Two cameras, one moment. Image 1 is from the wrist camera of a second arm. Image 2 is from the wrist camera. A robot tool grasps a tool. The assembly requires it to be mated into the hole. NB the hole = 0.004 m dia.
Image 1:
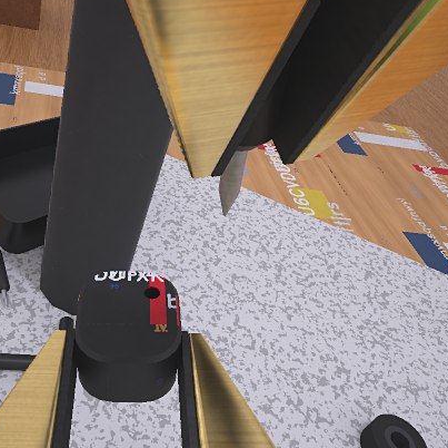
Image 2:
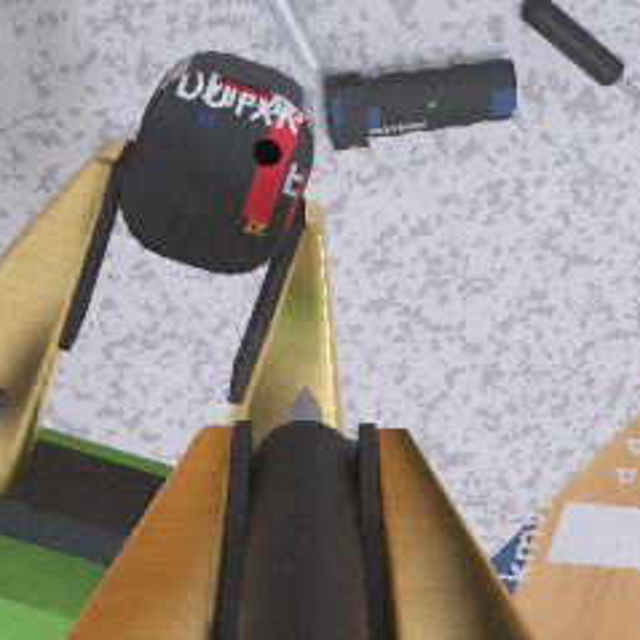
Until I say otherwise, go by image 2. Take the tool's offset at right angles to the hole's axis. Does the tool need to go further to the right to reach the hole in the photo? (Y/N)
N

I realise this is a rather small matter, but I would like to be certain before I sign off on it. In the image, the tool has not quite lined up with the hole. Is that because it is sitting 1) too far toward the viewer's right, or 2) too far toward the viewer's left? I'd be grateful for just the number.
1

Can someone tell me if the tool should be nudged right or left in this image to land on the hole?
It should be nudged left.

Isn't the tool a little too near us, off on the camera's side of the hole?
No

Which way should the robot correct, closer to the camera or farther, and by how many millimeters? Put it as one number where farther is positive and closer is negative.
-16.4 mm

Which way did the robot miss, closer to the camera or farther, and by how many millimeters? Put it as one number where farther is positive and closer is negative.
+16.4 mm
